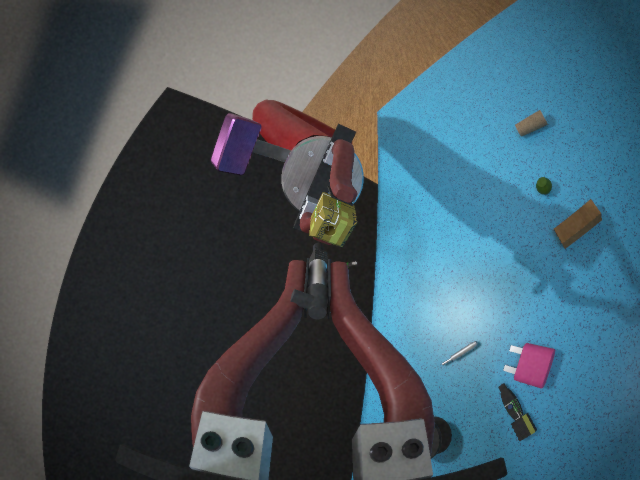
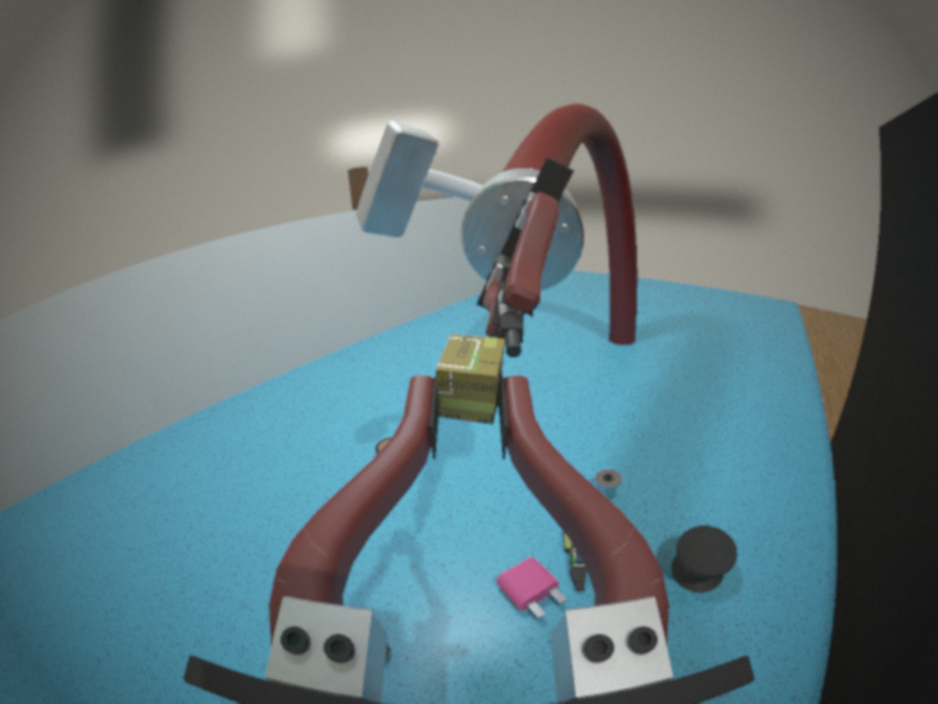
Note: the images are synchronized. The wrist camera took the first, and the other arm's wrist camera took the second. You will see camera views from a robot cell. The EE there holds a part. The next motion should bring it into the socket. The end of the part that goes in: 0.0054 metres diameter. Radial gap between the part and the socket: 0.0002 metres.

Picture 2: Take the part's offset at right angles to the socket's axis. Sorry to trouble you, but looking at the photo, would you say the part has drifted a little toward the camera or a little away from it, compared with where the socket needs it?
toward
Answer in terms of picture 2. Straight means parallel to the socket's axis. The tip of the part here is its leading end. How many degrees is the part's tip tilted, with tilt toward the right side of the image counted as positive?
9°
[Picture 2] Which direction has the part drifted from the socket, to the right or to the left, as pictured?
It has drifted to the right.
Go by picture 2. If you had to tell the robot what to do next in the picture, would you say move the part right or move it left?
I'd say move it left.
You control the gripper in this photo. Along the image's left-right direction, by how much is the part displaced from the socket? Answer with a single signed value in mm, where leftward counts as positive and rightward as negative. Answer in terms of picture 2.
-10.7 mm
